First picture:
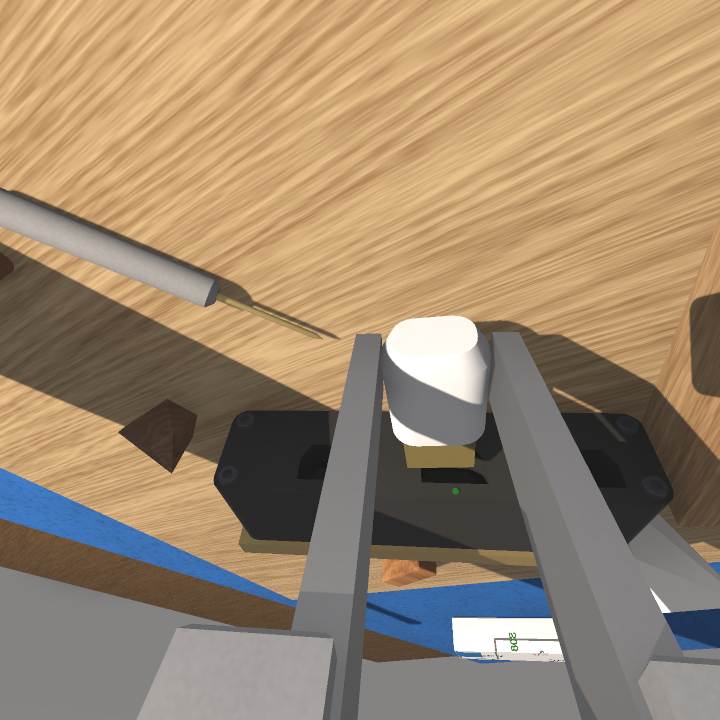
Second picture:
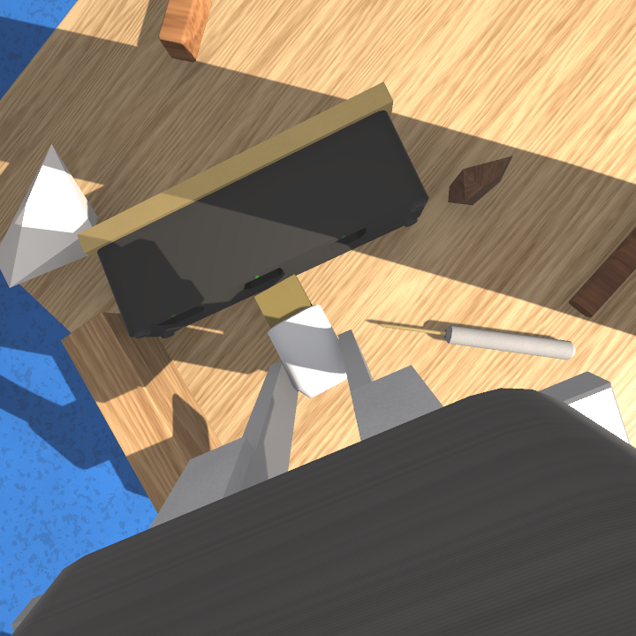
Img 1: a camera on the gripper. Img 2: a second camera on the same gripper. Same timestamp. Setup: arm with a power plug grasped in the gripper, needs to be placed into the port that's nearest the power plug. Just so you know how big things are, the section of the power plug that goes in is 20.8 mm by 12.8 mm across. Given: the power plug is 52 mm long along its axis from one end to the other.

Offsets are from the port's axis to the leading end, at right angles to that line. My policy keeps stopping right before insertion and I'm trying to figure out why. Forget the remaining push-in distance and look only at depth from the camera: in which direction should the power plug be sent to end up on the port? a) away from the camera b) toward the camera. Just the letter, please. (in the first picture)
b

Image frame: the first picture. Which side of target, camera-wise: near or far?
Far.

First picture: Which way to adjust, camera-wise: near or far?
Near.

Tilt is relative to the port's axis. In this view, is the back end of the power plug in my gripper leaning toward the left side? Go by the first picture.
Yes

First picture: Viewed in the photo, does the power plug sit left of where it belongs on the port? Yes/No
Yes

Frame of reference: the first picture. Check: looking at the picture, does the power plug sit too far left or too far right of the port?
Too far left
